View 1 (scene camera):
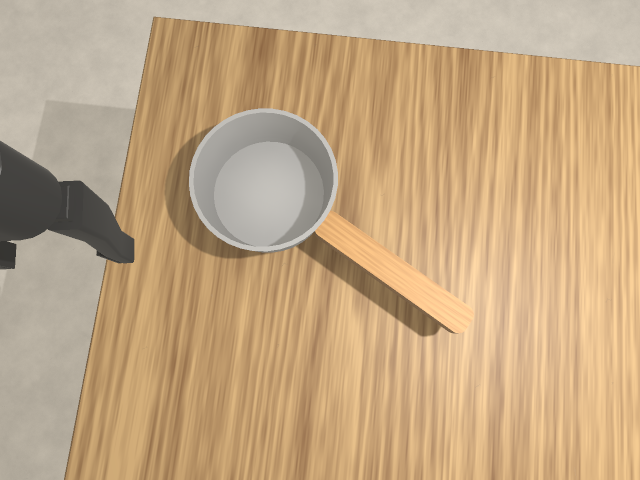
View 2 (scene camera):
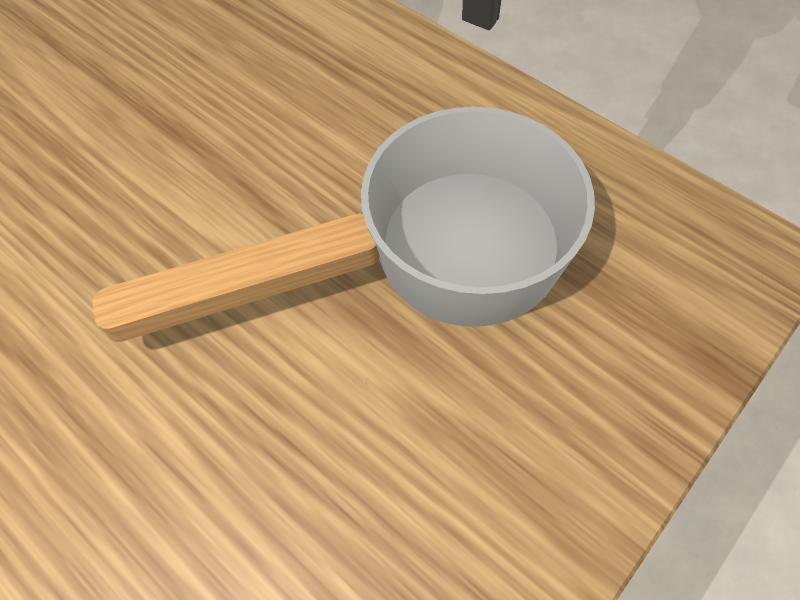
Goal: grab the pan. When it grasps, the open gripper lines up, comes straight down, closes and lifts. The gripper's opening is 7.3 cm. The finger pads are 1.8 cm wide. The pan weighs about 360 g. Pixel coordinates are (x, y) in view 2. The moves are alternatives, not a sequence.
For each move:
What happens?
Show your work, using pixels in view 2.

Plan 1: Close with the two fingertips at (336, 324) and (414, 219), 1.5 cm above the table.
Way in: clear.
The fingers overlap it by 3.2 cm from their tips.
Width at the pads: 3.6 cm
Once gripped, the pads press on it about 10° from head-on.
Weight: about 360 g
Center of mass: (451, 232), 4.3 cm horizontally from the middle of where it's gripped
That's more twist than the pads can resist.
Answer: It swings in the fingers, since they grip too far from its center of mass.

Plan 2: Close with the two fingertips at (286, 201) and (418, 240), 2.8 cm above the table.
Way in: clear.
The fingers overlap it by 1.8 cm from their tips.
Width at the pads: 1.5 cm
Once gripped, the pads press on it about 15° from head-on.
Weight: about 360 g
Center of mass: (451, 232), 4.3 cm horizontally from the middle of where it's gripped
That's more twist than the pads can resist.
Answer: It swings in the fingers, since they grip too far from its center of mass.
